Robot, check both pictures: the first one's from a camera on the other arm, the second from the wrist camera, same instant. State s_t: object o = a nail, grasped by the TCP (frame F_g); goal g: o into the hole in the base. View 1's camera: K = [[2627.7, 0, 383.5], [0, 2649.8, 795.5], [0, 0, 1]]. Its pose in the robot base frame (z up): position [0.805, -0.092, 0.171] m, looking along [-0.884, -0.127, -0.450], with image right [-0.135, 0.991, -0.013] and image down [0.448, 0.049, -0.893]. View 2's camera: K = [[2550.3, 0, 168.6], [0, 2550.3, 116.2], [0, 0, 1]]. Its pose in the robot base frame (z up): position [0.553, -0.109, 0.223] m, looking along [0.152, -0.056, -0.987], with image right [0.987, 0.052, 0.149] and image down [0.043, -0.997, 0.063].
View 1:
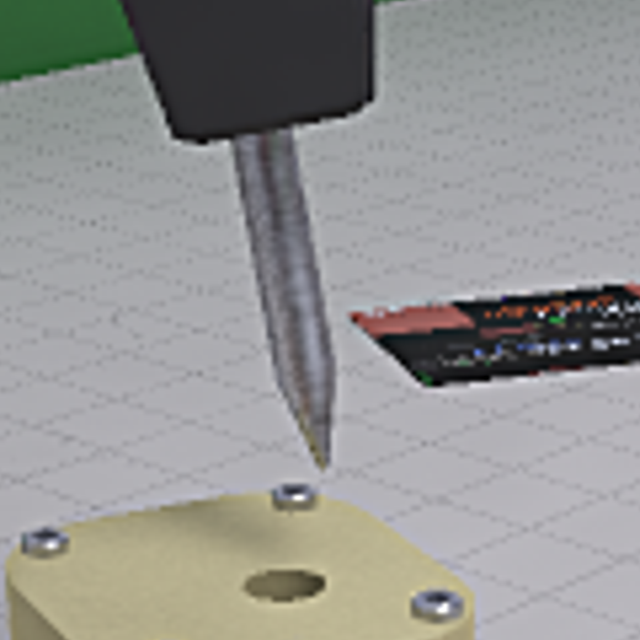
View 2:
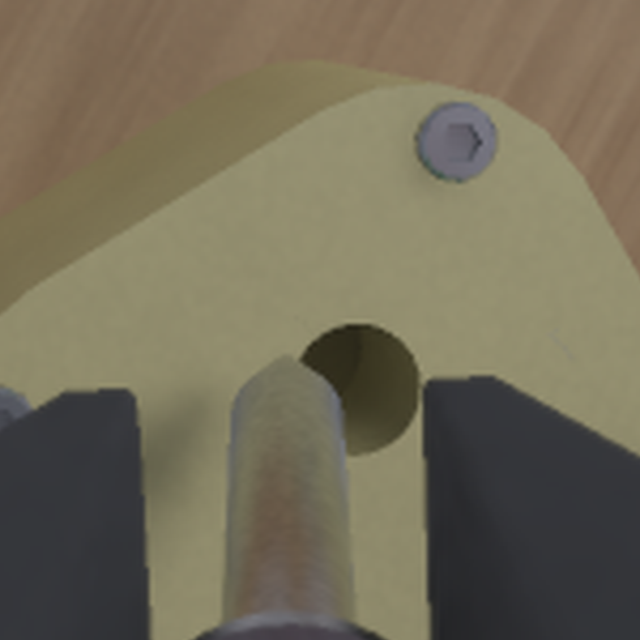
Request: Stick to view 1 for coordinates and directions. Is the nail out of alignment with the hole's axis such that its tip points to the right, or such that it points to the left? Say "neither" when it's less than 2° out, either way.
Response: Right
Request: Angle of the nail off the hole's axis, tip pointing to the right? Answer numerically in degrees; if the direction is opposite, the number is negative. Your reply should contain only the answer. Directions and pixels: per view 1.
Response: 9
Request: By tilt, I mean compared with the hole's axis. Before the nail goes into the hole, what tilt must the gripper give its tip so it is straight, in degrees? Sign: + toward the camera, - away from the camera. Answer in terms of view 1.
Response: -12°
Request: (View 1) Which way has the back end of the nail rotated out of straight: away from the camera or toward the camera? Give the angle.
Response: Away from the camera, 12°
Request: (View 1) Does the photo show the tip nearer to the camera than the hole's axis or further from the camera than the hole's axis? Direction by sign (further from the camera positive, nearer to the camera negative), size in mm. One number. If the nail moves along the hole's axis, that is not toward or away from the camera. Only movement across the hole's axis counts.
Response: 5.4
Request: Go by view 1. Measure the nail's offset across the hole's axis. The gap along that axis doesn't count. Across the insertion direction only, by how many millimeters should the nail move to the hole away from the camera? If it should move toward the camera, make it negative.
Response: -5.4 mm
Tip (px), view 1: [324, 468]
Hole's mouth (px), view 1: [284, 585]
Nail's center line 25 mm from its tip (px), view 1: [271, 190]
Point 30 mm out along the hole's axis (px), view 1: [274, 257]
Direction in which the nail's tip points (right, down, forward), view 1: [0.18, 0.95, 0.25]
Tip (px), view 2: [286, 361]
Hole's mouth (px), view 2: [356, 389]
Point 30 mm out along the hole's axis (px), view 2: [501, 500]
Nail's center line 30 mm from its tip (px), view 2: [288, 603]
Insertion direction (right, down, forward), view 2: [-0.15, -0.06, 0.99]
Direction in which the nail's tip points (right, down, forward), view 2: [0.04, -0.25, 0.97]
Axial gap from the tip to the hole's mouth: 9.0 mm
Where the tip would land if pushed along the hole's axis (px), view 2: [255, 336]
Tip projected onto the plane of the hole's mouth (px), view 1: [326, 561]
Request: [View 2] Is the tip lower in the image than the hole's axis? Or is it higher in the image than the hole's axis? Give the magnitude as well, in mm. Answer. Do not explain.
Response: Higher, 3.2 mm
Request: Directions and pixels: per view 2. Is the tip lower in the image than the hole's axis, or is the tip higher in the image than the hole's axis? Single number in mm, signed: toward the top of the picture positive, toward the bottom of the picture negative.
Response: 3.2
